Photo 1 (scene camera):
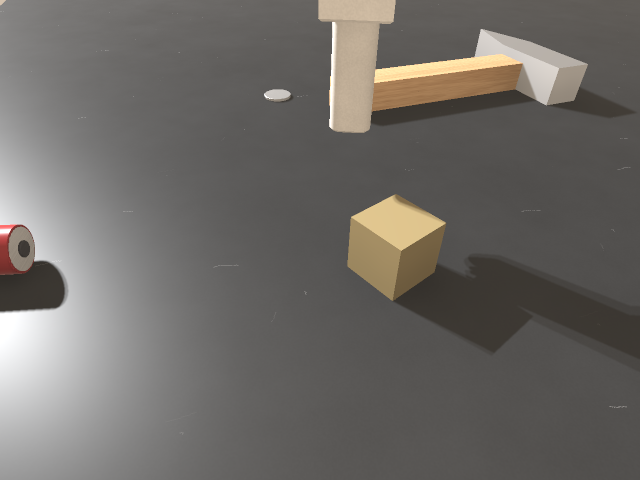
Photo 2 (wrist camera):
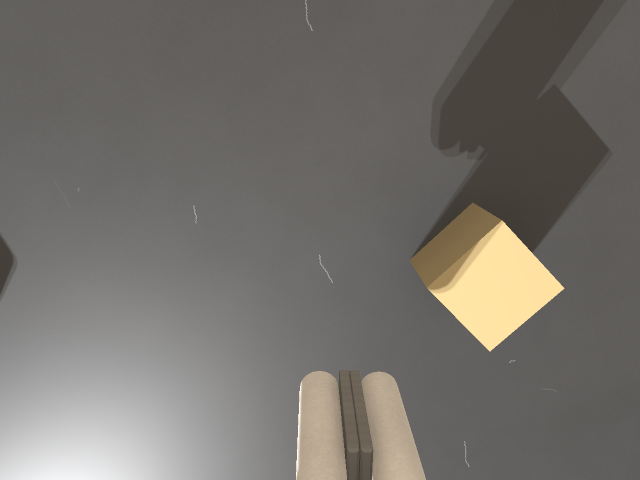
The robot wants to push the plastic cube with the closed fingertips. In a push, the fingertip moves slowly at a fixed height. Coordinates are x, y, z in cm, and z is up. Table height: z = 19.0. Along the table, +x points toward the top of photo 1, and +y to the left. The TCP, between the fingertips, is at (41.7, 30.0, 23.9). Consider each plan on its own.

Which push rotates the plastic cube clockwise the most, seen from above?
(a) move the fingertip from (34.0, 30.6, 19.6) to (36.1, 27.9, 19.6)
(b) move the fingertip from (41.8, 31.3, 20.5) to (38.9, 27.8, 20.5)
(b)

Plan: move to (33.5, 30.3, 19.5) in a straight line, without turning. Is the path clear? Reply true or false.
false

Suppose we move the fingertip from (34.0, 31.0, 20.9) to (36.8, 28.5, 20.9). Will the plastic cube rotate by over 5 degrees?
No

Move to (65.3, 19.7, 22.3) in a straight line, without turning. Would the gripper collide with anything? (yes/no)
no

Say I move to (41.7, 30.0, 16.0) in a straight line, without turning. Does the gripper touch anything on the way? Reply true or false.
true
